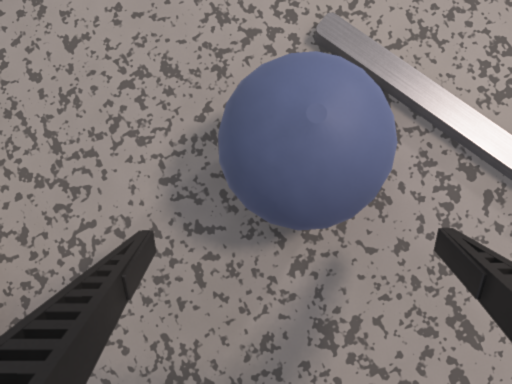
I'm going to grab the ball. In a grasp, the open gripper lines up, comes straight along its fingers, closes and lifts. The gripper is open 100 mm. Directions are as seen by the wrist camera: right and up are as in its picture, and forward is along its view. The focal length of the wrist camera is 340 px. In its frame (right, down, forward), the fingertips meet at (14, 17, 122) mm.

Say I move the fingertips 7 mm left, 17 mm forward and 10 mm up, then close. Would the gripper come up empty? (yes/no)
yes

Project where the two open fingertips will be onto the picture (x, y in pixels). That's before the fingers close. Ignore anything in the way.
(149, 211) and (395, 209)

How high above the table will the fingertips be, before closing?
27 mm
